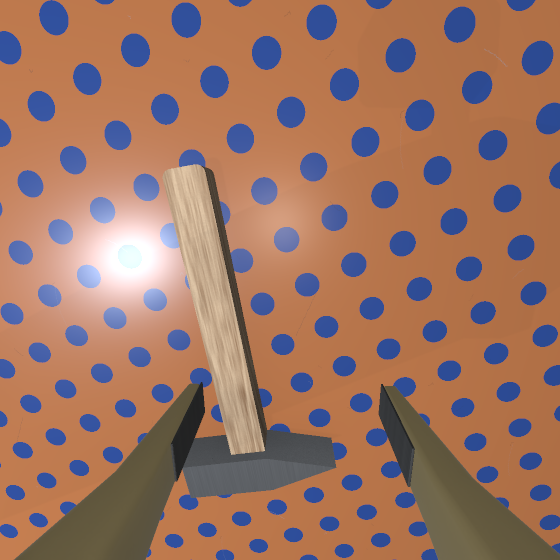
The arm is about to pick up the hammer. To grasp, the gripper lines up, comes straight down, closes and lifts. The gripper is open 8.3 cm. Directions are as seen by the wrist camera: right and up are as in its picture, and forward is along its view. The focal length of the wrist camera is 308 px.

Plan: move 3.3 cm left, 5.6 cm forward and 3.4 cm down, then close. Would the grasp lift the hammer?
Yes
